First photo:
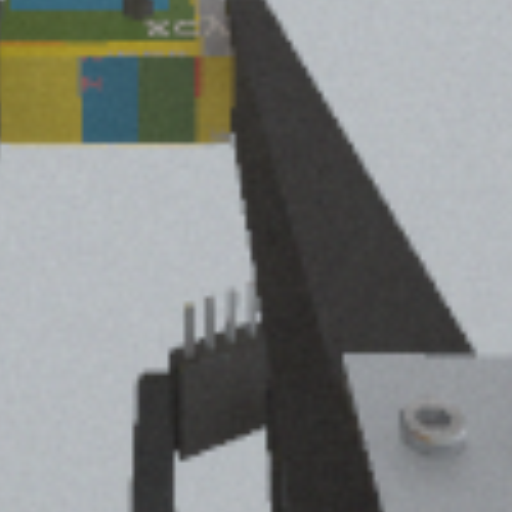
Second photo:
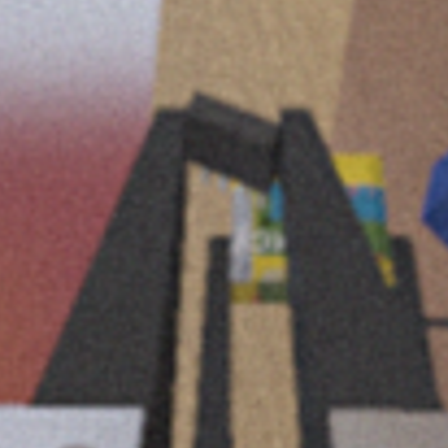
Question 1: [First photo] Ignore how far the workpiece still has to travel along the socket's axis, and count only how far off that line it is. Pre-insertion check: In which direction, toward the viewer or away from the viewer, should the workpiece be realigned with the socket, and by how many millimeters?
Away from the viewer, 6 mm
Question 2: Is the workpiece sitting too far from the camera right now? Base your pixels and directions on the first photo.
No
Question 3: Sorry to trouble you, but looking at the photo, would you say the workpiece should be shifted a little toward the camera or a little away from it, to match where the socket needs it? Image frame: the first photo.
away
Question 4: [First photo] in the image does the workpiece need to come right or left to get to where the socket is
left
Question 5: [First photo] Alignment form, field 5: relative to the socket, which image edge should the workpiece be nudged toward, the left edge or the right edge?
Left edge
